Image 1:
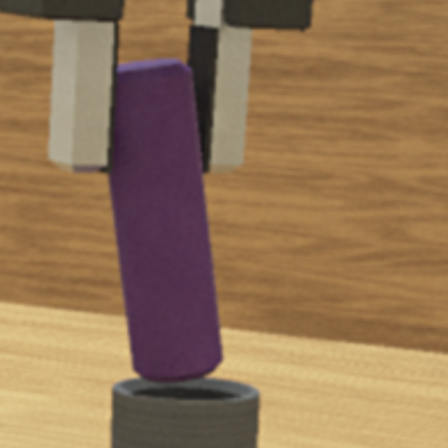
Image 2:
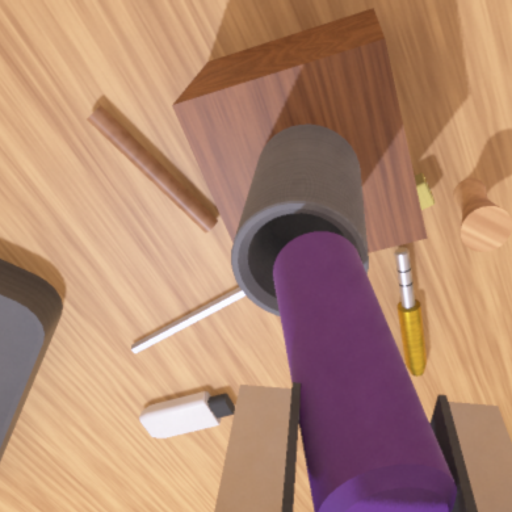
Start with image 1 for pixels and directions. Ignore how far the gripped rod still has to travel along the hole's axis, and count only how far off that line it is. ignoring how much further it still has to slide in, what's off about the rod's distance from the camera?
it's too close
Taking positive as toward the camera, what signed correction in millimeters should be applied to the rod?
-4.2 mm
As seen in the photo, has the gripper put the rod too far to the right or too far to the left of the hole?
It has put it too far to the left.
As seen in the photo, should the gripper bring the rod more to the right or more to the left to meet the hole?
It should bring it more to the right.
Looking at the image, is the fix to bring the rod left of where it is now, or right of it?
The fix is to bring it right.
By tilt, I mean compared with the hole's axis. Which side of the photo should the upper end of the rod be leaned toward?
The right.
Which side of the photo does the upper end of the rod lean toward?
The left.
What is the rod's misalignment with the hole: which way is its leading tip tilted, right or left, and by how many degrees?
Right, 9 degrees
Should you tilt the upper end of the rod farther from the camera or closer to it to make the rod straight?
farther
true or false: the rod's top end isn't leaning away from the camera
true
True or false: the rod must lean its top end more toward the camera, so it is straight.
False
